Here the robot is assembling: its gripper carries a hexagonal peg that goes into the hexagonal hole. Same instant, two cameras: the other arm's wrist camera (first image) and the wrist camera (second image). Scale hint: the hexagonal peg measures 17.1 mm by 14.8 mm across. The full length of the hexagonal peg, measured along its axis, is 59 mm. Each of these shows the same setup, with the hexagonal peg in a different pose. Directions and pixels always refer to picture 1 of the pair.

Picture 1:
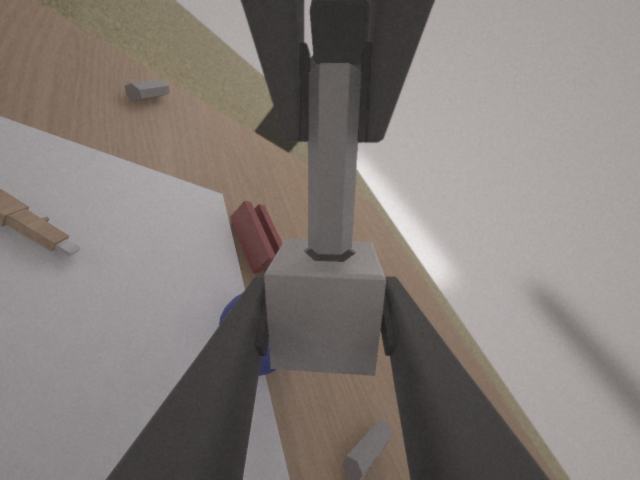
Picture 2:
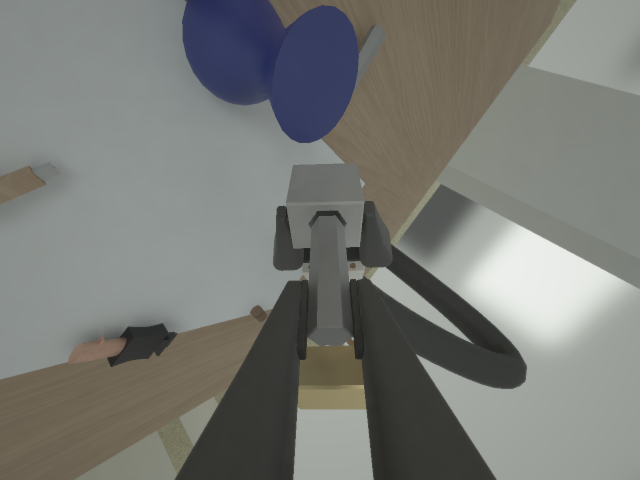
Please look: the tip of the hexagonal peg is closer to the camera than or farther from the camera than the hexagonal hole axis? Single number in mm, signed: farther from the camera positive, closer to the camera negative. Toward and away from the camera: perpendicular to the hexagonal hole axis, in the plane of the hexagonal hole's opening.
0.0
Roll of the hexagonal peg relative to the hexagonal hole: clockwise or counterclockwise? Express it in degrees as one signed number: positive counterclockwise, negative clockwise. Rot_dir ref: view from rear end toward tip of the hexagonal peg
0.0
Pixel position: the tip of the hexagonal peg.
[329, 247]
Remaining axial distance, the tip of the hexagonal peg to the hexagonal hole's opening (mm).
1.5 mm

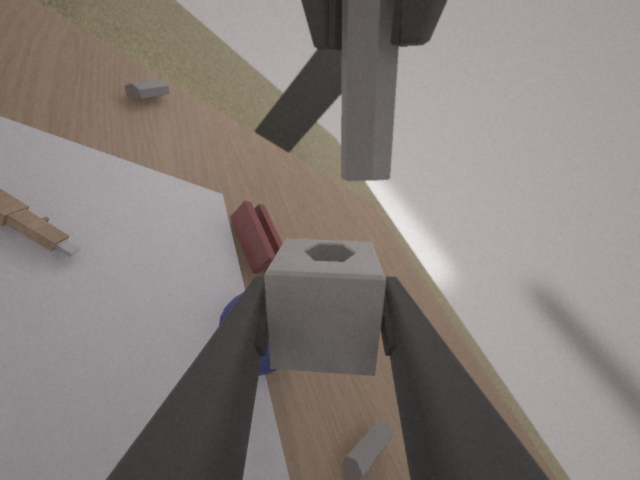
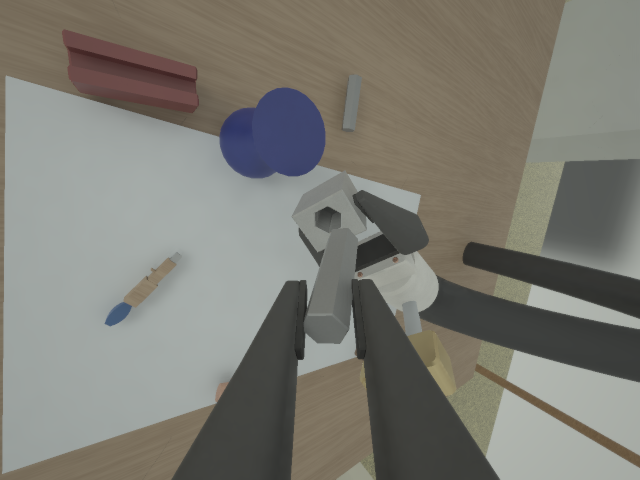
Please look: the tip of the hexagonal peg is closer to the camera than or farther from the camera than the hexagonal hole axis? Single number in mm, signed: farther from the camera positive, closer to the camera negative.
-2.4
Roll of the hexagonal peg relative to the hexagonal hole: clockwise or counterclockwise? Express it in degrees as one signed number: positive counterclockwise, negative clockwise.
-20.2
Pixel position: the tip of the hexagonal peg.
[364, 179]
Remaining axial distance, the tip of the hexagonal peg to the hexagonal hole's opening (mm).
28.1 mm

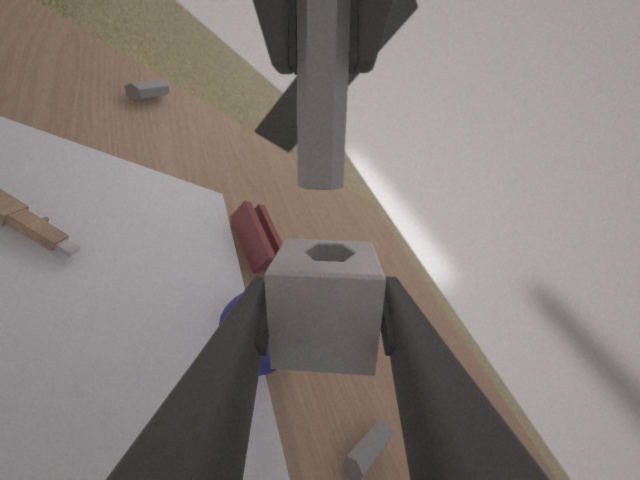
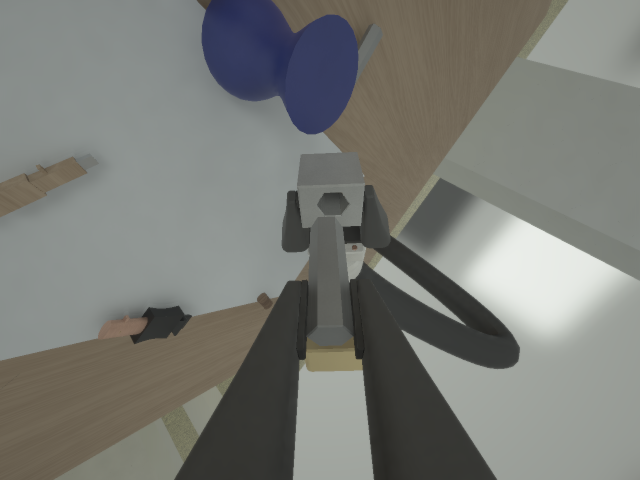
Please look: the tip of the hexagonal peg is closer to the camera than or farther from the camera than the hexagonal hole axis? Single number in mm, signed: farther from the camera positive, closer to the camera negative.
3.9
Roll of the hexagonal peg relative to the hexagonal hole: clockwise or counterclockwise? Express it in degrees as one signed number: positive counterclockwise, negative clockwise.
-0.5
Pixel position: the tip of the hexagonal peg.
[320, 187]
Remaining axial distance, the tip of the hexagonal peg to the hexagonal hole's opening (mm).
24.0 mm

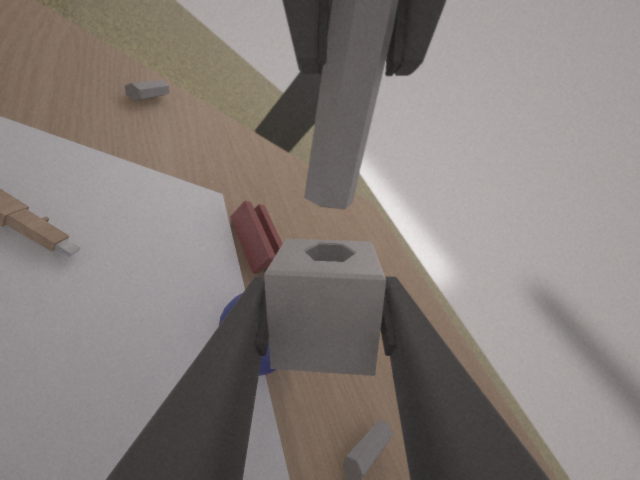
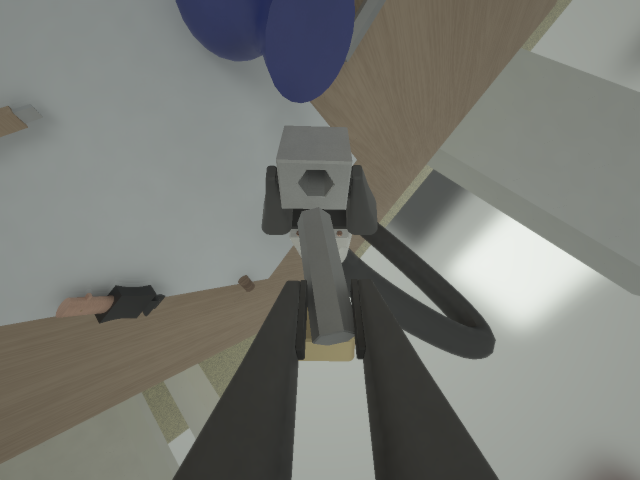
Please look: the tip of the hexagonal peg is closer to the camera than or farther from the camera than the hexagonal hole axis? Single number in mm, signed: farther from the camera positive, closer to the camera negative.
-5.8
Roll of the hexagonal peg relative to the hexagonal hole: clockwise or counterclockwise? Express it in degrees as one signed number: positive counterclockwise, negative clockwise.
13.1
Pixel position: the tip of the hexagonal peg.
[328, 201]
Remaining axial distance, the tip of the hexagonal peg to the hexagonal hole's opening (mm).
20.8 mm

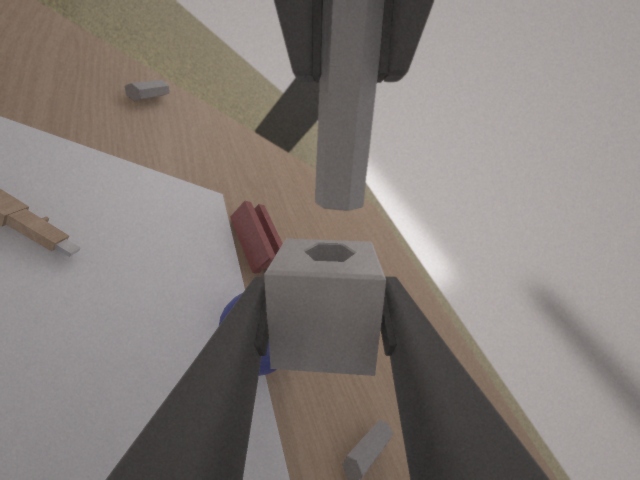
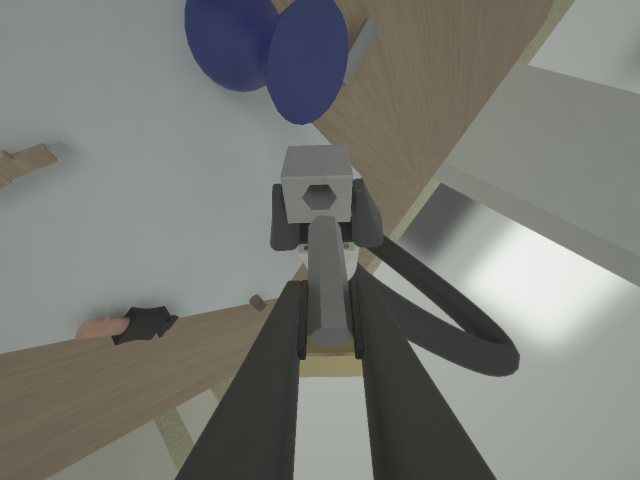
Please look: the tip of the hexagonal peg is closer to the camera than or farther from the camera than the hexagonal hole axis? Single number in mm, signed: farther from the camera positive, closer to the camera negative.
-4.5
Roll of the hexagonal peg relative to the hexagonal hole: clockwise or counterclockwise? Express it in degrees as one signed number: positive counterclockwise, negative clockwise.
-8.2
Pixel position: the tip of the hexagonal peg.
[338, 205]
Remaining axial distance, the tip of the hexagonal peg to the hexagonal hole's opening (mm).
19.2 mm

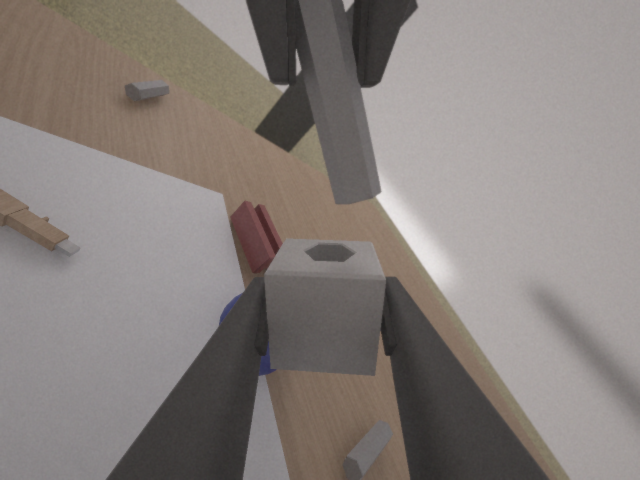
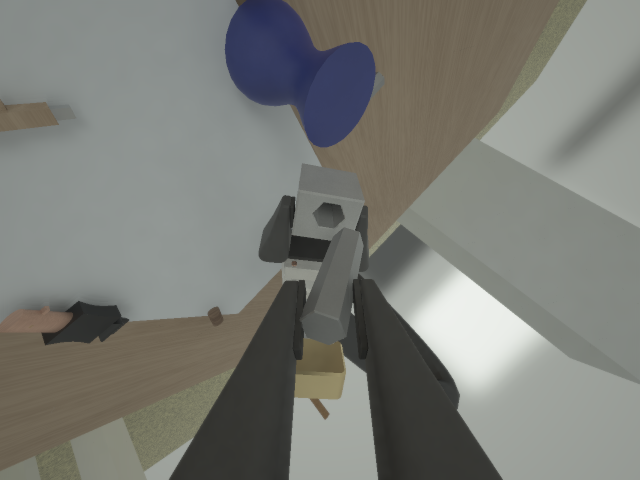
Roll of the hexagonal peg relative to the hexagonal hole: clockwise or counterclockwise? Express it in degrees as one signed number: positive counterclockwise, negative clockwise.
0.5
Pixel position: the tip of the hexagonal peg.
[358, 199]
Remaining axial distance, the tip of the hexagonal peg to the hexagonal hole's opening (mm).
20.8 mm
